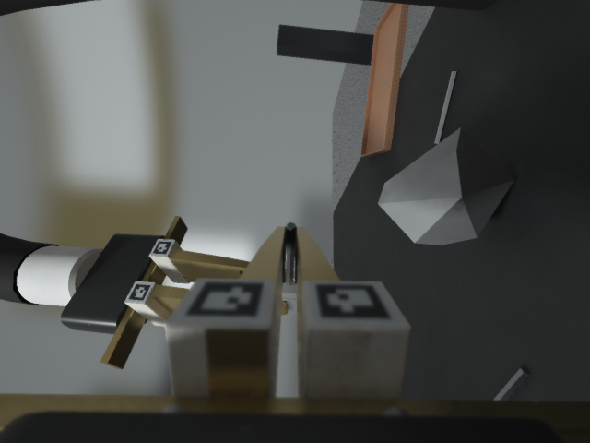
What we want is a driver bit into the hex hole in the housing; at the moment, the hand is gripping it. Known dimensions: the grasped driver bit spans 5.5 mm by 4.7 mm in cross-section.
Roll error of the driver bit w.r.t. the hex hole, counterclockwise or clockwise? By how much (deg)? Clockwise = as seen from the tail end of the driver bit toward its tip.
Can't tell exactly from this view: probably between 14 degrees clockwise and 21 degrees counterclockwise. I'd look again from closer, or from another side.
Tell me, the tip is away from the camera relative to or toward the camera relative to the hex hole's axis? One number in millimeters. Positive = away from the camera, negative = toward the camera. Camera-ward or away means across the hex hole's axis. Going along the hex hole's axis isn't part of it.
-4
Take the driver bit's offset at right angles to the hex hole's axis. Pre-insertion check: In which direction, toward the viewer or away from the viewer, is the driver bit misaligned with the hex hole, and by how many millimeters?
Toward the viewer, 4 mm
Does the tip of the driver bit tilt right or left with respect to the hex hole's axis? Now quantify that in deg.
2 degrees left
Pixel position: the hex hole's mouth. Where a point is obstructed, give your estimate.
(290, 281)
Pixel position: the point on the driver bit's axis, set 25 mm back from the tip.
(290, 264)
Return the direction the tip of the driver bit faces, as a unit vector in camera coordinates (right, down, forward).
[-0.02, 0.63, 0.78]
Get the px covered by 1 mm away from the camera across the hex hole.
1.2
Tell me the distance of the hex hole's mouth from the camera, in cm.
21.2 cm
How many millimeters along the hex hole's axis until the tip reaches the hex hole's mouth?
7 mm
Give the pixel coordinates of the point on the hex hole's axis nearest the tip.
(290, 276)
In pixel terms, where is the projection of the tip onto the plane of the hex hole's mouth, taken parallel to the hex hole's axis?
(289, 287)
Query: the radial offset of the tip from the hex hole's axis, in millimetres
5
